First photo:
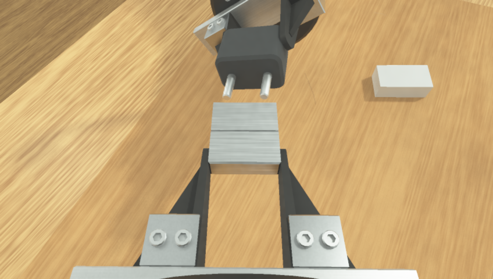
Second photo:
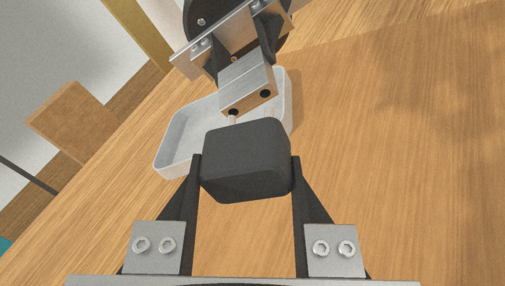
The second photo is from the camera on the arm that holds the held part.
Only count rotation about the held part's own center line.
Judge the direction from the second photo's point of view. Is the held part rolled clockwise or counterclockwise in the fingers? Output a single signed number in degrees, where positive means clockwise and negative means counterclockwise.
-23
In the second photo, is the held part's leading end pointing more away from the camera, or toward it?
away
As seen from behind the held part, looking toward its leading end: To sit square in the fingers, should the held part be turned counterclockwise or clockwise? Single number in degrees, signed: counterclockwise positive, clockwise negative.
-23
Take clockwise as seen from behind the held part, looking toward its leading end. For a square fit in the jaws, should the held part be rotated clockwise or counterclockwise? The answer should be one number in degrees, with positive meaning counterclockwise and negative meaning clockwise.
-23
